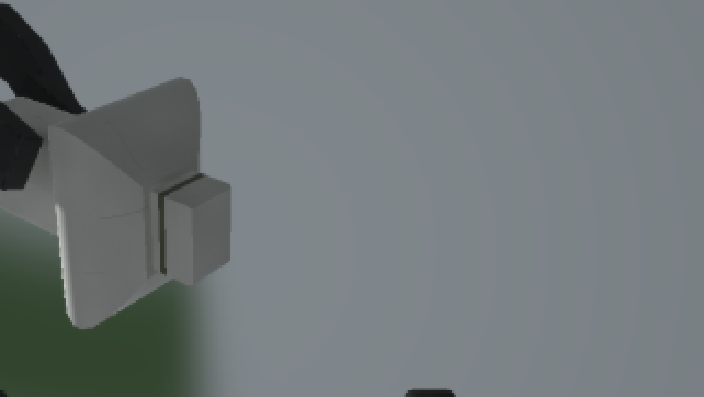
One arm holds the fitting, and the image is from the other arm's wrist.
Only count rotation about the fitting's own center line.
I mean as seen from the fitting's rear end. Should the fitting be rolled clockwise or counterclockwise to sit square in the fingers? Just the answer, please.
Counterclockwise
